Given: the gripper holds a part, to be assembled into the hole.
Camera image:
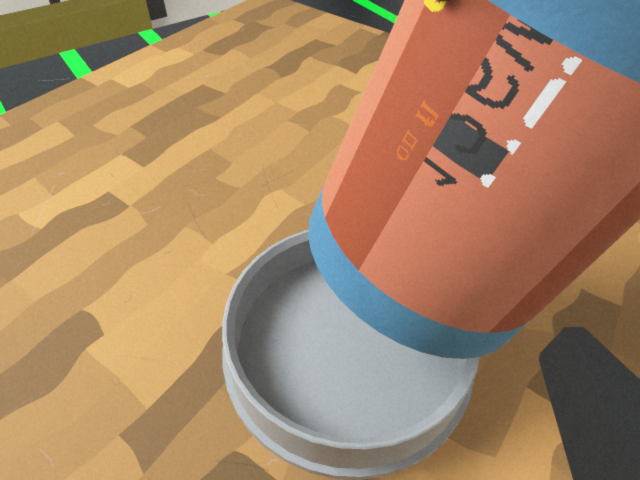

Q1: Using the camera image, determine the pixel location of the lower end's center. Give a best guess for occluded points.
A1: [413, 262]
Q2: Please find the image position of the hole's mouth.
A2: [351, 316]
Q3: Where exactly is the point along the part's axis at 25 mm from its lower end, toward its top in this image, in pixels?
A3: [460, 194]
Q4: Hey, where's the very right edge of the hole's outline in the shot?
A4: [469, 341]
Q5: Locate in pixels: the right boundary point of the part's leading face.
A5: [507, 303]
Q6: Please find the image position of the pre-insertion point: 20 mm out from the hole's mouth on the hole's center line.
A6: [356, 275]
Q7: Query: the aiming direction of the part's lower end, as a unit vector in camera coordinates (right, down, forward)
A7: [-0.33, 0.68, 0.65]
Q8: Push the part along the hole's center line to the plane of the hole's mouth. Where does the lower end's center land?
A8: [402, 305]
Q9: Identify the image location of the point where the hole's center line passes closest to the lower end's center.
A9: [356, 273]
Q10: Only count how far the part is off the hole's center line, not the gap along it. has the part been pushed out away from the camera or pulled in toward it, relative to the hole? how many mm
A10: pushed out away from the camera, 7.8 mm
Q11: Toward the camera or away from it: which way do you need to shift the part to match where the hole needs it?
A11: Toward
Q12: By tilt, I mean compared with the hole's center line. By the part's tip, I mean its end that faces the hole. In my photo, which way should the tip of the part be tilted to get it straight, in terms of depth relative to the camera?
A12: Away from the camera
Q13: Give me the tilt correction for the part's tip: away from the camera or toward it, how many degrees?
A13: Away from the camera, 9°
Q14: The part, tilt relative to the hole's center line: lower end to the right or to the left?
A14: Left
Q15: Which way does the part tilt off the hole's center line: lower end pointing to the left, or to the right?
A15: Left
